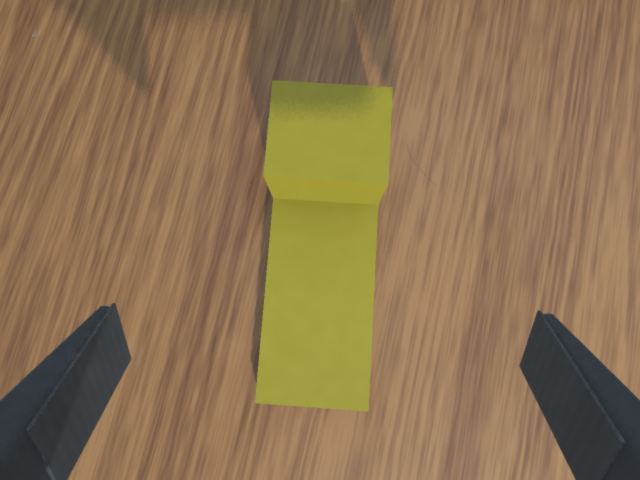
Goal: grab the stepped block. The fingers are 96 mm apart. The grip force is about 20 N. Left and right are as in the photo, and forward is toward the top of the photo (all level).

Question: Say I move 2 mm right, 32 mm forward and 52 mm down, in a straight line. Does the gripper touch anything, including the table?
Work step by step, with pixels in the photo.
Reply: Path of the gripper's tip: (324, 335) to (328, 238)
Height above the table: 73 mm to 21 mm
Nothing is in the way.
Answer: No.
